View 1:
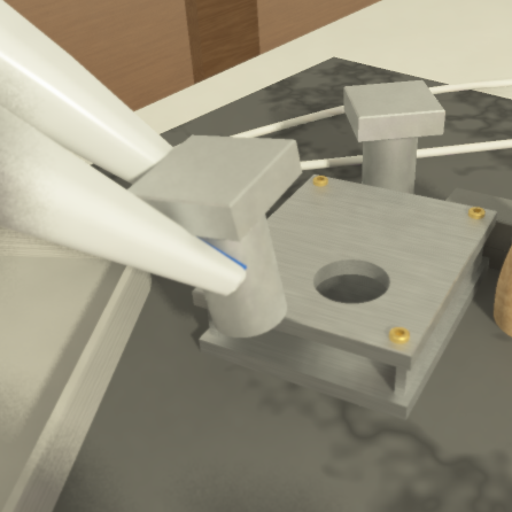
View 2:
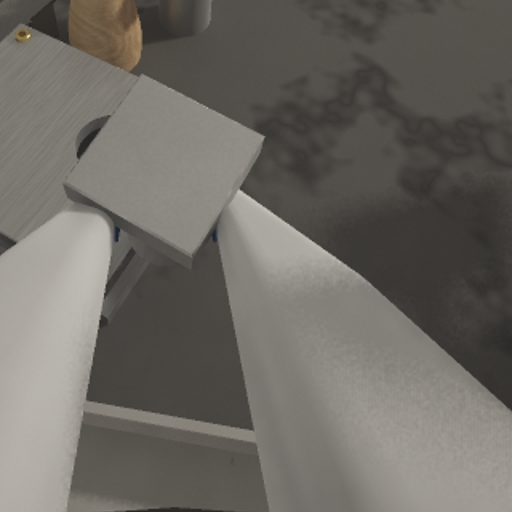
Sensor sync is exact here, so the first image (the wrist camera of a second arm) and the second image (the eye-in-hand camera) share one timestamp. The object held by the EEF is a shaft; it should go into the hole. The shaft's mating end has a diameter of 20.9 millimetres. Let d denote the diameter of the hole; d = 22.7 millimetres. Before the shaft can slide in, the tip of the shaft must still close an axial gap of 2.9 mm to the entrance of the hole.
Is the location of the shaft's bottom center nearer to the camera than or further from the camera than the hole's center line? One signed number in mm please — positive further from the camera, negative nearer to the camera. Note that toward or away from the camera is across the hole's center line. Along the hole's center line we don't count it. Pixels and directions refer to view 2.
-31

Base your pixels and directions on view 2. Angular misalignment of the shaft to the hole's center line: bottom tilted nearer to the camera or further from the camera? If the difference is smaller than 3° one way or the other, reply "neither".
Further

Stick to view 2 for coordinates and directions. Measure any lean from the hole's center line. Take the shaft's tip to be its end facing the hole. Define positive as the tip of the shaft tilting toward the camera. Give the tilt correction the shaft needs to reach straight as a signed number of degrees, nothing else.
9

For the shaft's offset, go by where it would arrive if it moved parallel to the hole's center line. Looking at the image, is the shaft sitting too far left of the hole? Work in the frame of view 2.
No

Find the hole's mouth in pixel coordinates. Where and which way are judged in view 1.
(351, 280)

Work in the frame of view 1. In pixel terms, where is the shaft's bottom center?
(250, 313)

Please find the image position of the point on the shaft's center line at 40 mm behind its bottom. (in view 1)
(214, 185)

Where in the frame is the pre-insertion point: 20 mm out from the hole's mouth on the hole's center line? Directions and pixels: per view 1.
(352, 222)

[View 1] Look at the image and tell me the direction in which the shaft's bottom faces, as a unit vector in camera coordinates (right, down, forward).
[0.20, 0.77, 0.61]

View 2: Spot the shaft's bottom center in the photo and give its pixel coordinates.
(165, 228)

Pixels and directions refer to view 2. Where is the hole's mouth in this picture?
(111, 144)

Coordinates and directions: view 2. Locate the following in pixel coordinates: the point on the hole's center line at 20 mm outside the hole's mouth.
(107, 103)

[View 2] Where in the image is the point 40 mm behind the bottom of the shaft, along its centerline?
(165, 168)

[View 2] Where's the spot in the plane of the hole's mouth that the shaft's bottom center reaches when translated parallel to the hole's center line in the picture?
(165, 233)

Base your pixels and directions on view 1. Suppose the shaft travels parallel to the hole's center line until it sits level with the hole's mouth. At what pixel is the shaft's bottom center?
(250, 321)
